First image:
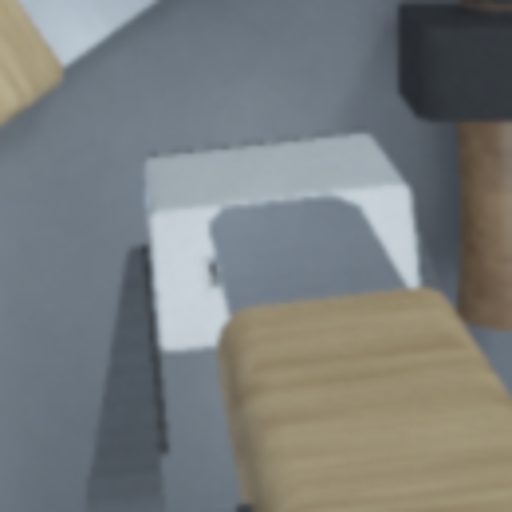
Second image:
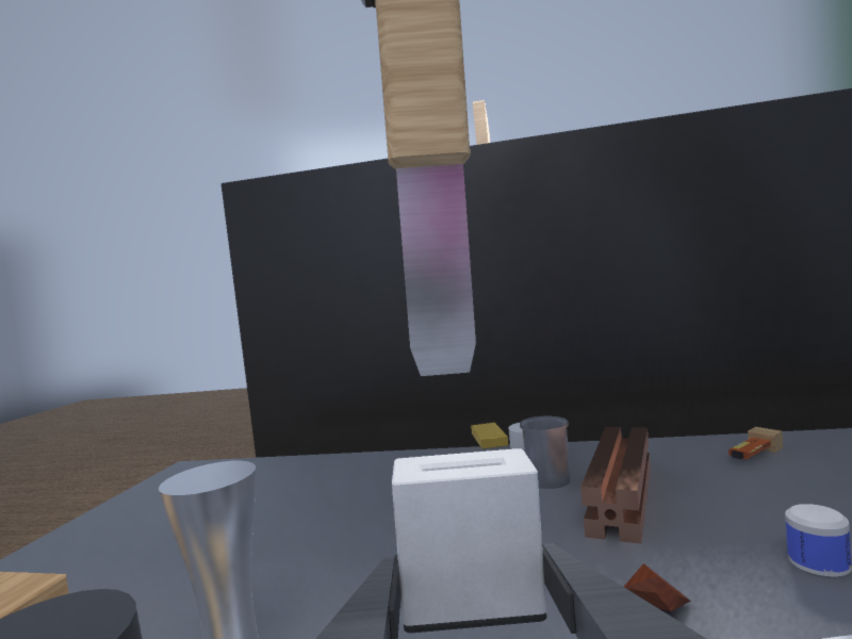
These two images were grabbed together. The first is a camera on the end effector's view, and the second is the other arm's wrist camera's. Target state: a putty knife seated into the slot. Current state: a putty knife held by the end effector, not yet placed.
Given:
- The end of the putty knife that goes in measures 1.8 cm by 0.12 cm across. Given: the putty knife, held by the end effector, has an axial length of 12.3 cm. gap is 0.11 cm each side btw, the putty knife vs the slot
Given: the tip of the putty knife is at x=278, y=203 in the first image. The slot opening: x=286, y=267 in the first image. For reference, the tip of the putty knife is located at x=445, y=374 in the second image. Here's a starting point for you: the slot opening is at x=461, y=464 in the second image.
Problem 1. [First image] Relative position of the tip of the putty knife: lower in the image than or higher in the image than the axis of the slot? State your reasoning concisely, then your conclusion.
Tip at x=278, y=203, slot at x=286, y=267
Gap along the axis ≈ 21.0 mm
Pushed straight in, it lands at x=263, y=166
Its miss has a component of 102.2 px up in the image
Scale that way ≈ 7.75 px/mm
Offset = 102.2 / 7.75 = 13.2 mm
=> higher
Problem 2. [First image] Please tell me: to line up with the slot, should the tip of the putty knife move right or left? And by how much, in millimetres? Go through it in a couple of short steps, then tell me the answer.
Tip at x=278, y=203, slot at x=286, y=267
Gap along the axis ≈ 21.0 mm
Pushed straight in, it lands at x=263, y=166
Its miss has a component of 23.2 px left
Scale that way ≈ 7.55 px/mm
Offset = 23.2 / 7.55 = 3.1 mm
=> 3.1 mm right
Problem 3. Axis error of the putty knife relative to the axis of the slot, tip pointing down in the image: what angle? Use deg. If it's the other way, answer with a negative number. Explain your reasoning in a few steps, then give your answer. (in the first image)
Tip at x=278, y=203
50 mm back along its center line: x=327, y=325
If it were straight, that would be at x=327, y=325
The difference has a component of 0.0 px up in the image
At about 10.84 px/mm, that's 0.0 / 10.84 = 0.0 mm
Its tail end leans asin(0.0 / 50) = 0° that way
=> 0
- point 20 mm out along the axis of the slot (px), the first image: x=302, y=311
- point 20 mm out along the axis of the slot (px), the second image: x=455, y=386
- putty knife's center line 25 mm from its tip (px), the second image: x=438, y=283
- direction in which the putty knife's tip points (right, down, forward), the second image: [0.08, 1.00, 0.06]
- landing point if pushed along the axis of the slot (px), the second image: x=450, y=448
